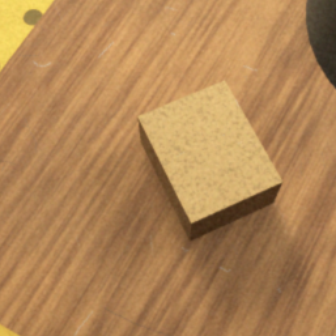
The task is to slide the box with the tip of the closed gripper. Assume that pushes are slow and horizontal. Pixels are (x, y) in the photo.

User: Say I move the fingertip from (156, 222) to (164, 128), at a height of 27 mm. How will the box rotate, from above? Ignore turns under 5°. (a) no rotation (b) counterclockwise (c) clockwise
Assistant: c
